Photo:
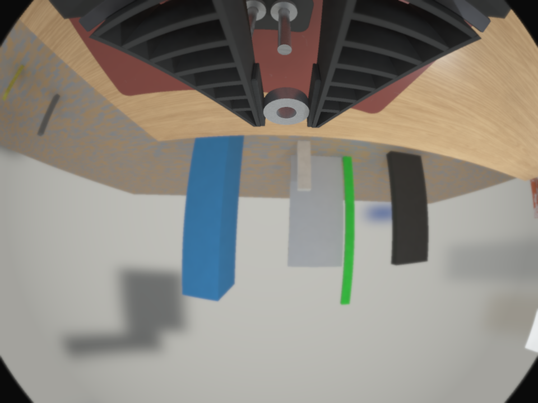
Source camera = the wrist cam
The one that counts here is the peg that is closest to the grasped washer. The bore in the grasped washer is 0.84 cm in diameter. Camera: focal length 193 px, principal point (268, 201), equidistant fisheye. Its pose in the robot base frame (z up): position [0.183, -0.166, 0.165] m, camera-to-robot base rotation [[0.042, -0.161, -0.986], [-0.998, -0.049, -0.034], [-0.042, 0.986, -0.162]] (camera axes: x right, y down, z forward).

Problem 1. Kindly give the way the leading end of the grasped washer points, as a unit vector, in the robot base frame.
[-0.01, 0.02, -1.00]
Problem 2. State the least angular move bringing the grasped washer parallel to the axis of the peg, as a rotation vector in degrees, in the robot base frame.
[-1, 0, 0]
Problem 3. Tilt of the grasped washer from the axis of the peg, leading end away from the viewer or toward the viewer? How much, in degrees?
Away, 0.2°
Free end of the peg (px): (284, 49)
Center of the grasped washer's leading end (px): (286, 101)
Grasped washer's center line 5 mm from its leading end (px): (286, 110)
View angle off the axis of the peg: 35.4°
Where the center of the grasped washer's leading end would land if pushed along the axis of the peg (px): (285, 49)
